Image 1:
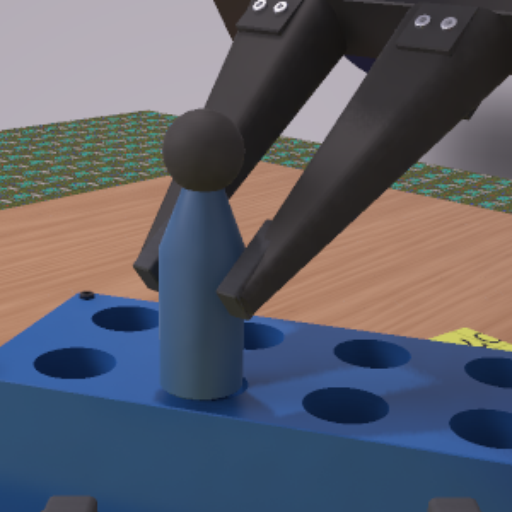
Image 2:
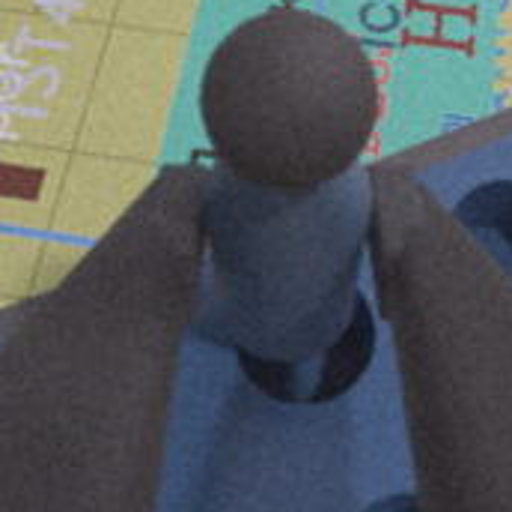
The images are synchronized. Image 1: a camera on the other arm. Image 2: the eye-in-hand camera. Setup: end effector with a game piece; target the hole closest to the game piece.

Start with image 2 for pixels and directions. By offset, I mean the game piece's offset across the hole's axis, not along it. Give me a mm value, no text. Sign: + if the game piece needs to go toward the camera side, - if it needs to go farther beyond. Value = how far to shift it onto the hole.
5.5
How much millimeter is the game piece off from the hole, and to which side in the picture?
3.3 mm to the left
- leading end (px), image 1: (201, 383)
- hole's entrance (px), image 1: (206, 383)
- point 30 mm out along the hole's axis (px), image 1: (208, 283)
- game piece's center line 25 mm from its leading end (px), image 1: (202, 299)
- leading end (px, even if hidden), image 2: (285, 294)
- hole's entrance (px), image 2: (304, 331)
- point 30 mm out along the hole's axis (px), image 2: (307, 266)
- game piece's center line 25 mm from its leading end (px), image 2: (286, 235)
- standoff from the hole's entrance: 2.6 mm
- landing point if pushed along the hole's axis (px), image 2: (285, 299)
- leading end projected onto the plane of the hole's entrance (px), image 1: (201, 392)
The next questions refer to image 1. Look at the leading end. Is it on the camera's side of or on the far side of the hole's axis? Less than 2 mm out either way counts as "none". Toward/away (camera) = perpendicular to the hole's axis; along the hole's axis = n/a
camera's side
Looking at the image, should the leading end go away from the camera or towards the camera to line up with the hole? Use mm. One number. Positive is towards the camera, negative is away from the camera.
-6.3
